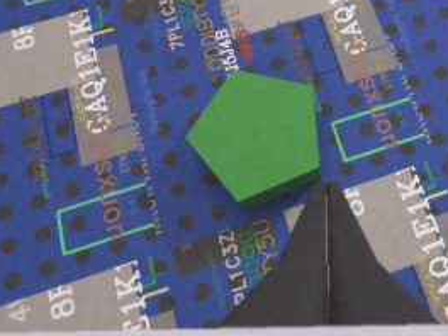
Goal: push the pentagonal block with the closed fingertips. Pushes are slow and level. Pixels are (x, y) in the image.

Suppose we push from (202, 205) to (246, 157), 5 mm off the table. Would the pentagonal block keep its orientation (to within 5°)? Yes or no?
Yes
